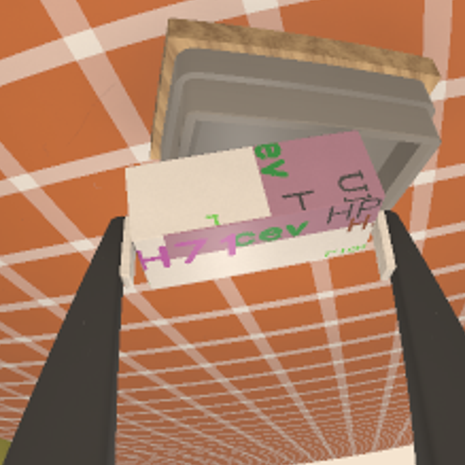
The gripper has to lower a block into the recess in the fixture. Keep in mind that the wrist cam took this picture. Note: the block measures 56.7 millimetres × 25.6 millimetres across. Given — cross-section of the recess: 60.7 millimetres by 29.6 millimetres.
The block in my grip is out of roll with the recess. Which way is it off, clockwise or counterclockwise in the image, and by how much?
Counterclockwise, by 14°.
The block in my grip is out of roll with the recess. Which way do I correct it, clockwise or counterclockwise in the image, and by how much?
Clockwise, by 14°.
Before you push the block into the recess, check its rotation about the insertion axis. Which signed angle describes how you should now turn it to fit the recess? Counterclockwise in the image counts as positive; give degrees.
-14°
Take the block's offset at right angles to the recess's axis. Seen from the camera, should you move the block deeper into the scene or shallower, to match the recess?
Deeper
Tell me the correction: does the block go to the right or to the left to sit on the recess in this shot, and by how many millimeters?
To the right, 15.7 millimeters
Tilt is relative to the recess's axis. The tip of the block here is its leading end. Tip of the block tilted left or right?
Left
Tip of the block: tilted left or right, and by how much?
Left by 6°
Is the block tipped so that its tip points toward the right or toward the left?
Its tip points toward the left.
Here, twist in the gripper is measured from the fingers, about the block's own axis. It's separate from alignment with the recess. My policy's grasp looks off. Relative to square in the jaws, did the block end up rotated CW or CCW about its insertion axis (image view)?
CCW
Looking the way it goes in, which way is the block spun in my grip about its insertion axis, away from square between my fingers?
Counterclockwise
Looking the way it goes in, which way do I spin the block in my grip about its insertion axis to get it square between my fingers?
Clockwise
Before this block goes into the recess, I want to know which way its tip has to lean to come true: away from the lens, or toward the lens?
Away from the lens
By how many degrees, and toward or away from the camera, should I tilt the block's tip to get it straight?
2 degrees, away from the camera.
